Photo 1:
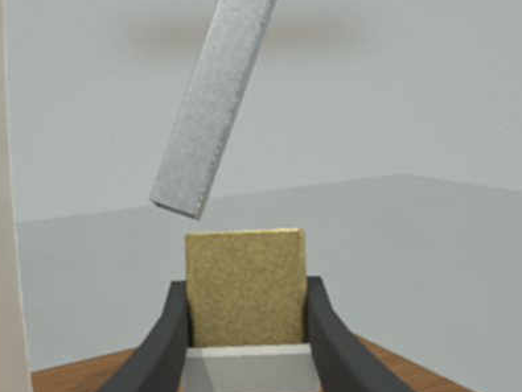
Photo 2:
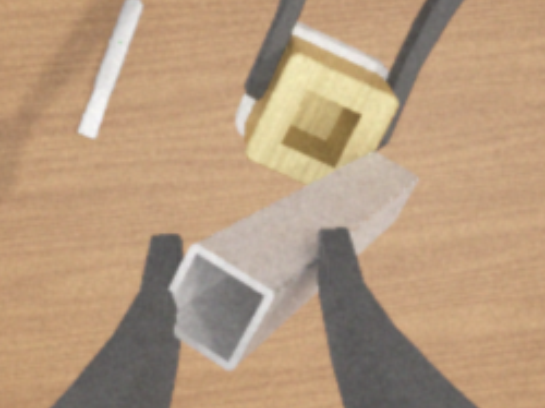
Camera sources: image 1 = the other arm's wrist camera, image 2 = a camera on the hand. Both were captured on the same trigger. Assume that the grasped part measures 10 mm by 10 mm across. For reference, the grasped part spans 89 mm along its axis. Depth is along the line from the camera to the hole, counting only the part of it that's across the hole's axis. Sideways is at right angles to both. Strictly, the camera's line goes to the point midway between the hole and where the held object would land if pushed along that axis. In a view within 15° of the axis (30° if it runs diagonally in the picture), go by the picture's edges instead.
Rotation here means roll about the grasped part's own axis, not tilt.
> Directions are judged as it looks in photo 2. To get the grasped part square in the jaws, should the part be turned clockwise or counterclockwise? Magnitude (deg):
Counterclockwise, 30°
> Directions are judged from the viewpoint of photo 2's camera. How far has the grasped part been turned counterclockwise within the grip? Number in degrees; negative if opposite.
-30
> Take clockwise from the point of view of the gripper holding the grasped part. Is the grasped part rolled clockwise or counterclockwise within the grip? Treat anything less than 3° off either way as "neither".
Clockwise
